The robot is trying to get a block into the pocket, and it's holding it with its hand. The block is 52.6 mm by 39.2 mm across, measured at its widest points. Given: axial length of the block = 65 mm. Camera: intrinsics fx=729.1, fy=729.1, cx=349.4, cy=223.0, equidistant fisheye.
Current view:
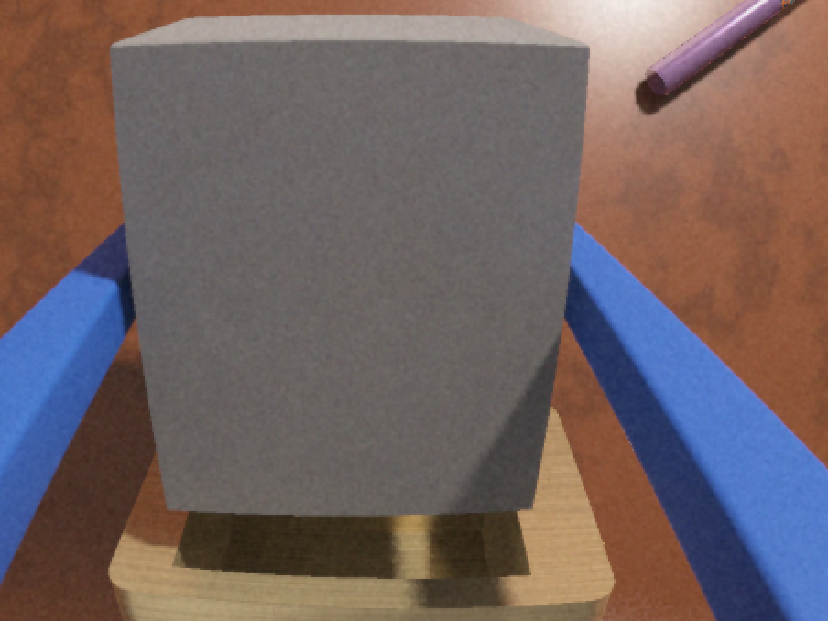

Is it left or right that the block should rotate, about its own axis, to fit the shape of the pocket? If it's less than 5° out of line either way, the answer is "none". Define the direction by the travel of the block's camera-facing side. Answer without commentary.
none

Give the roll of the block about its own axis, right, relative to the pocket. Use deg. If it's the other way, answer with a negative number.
+2

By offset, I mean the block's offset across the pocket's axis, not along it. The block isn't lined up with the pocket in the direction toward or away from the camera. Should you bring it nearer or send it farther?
Nearer

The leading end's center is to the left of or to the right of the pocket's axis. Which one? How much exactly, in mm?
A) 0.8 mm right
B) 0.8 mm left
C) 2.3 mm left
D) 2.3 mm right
B

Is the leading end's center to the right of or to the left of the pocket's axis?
Left
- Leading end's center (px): [349, 436]
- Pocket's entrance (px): [354, 490]
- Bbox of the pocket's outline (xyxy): [171, 416, 531, 575]
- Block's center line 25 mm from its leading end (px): [349, 300]
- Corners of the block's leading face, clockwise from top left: [210, 372], [488, 372], [532, 511], [167, 511]
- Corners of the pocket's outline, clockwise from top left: [219, 416], [497, 421], [531, 575], [171, 566]
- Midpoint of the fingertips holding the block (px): [349, 224]
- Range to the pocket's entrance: 12.6 cm
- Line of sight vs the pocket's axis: 49°
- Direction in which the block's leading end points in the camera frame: [0.00, 0.94, 0.34]

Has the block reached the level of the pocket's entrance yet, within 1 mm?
No
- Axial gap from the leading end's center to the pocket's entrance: 10.0 mm
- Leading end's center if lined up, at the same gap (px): [354, 444]
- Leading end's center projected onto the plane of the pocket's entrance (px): [349, 482]
